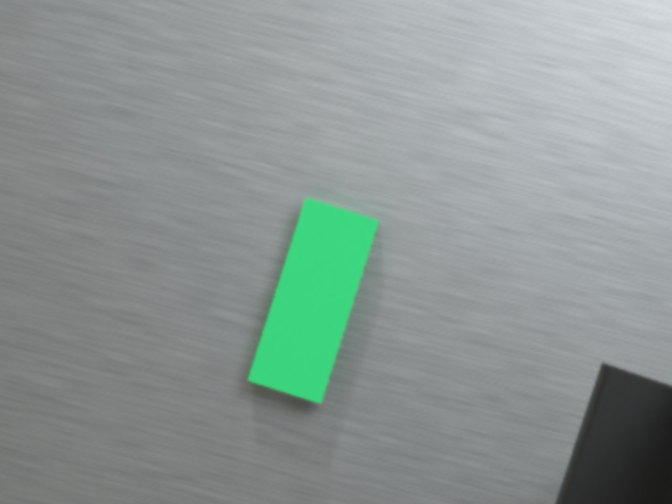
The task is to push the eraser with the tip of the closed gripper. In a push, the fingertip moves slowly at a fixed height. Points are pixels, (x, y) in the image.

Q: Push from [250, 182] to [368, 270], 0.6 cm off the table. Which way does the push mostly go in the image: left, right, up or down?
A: right

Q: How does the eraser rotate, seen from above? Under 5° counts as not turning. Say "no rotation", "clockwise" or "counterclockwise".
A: clockwise
